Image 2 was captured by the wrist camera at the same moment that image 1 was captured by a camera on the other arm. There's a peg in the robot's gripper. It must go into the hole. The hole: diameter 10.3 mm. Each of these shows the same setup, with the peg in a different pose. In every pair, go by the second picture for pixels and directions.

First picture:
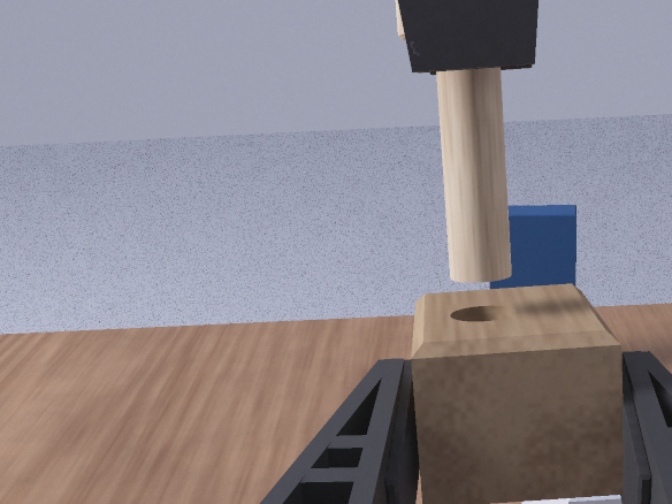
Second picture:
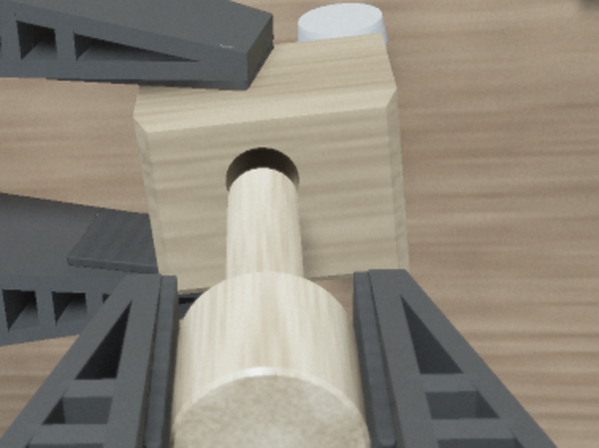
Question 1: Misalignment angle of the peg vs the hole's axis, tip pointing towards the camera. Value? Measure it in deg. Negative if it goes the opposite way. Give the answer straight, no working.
0
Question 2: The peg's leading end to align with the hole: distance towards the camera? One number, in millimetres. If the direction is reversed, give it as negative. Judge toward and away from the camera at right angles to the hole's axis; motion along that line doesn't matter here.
0.0
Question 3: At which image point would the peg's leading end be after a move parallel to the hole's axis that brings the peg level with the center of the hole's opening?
[262, 180]
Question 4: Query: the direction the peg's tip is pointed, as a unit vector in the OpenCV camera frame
[0.04, -0.44, 0.89]
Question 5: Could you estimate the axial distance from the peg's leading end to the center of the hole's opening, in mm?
5.8 mm

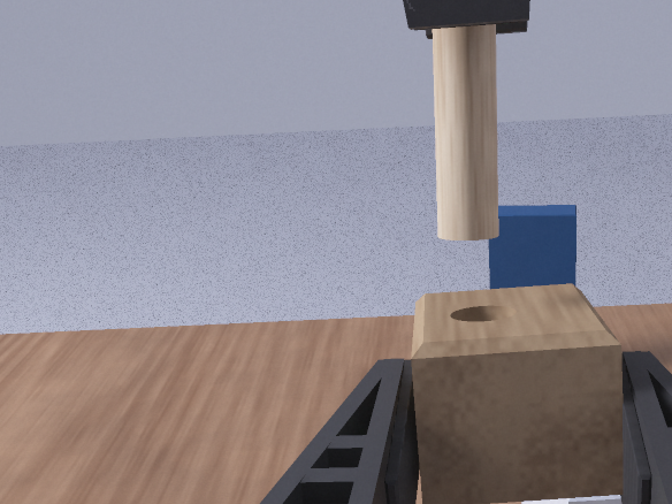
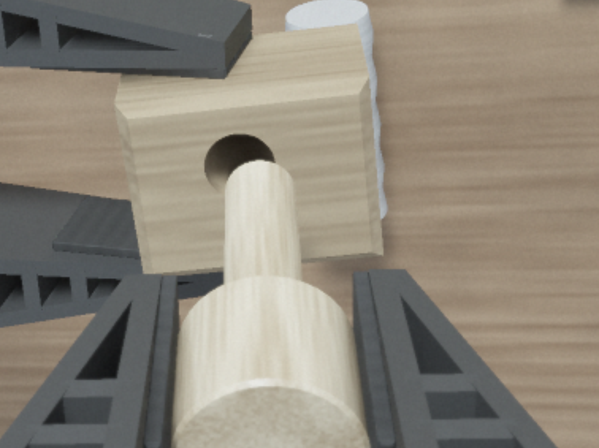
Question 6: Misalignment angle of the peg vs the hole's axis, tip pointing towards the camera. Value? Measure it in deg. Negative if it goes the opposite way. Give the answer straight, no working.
2
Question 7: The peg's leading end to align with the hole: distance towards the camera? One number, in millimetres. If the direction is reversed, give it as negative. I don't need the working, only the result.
-1.8
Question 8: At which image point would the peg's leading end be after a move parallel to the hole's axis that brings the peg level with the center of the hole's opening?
[259, 154]
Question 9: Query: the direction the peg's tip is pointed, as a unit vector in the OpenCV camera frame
[0.03, -0.48, 0.88]
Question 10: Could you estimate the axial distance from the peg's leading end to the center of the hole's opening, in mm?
11.7 mm

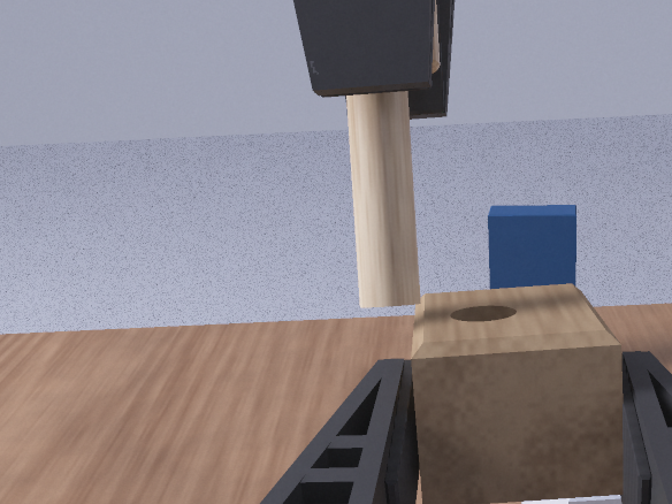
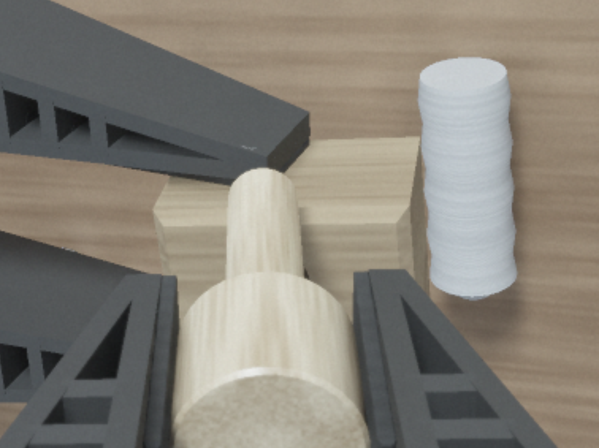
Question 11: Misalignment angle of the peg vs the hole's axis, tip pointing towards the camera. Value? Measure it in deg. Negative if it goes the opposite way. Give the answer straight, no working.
-4
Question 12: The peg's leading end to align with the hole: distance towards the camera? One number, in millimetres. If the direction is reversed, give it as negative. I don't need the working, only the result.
-13.3
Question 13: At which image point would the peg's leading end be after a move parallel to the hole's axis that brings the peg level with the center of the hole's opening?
[265, 192]
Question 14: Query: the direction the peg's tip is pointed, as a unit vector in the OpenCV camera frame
[0.04, -0.44, 0.89]
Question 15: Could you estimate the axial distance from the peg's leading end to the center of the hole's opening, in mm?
2.2 mm
